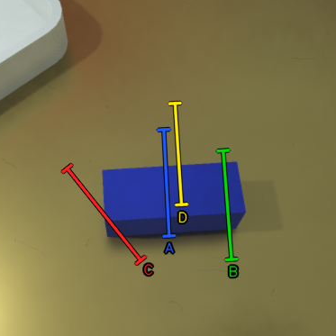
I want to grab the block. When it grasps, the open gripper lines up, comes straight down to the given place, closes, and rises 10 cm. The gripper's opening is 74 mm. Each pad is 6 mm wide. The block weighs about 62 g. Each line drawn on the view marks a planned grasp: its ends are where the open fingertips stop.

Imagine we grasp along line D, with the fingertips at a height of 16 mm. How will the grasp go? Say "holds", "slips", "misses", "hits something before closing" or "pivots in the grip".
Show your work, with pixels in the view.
Open fingertips: (175, 103) and (181, 204)
Way in: a finger hits the block at (176, 199).
Answer: hits something before closing
